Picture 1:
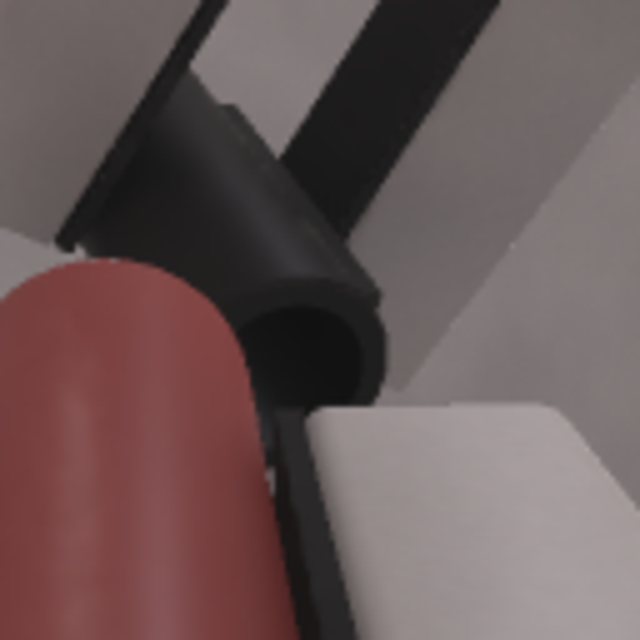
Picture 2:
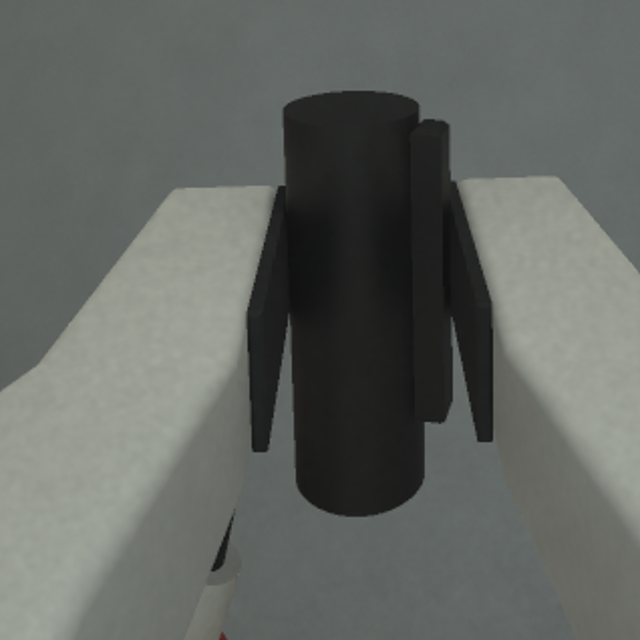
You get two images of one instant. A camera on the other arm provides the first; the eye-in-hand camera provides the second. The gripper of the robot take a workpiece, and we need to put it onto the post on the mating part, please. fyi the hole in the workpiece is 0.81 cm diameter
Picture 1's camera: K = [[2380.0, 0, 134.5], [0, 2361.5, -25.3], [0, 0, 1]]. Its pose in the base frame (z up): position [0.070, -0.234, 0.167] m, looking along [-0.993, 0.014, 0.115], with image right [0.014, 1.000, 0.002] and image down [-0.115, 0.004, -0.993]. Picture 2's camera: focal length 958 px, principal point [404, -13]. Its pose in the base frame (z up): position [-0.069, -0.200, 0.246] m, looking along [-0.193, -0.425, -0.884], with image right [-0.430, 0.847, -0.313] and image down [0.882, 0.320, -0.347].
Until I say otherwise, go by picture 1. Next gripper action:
Tilt the workpiece's back end 14° right and 16° away from the camera, pivoting on its leading end. Move the workpiece 8.0 mm left and 6.7 mm toward the camera. Then push it straight on.
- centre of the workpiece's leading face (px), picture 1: [285, 377]
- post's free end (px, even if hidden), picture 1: [103, 294]
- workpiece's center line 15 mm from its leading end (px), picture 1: [191, 234]
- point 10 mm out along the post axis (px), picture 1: [103, 238]
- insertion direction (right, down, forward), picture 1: [0.01, 0.15, -0.99]
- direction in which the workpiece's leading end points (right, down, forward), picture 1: [0.29, 0.37, -0.88]
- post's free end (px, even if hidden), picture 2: [224, 493]
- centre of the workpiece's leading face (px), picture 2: [360, 475]
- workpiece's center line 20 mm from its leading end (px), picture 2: [354, 250]
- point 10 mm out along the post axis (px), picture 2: [263, 383]
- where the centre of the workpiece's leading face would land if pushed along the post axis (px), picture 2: [342, 525]
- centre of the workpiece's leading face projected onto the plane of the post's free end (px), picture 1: [293, 409]
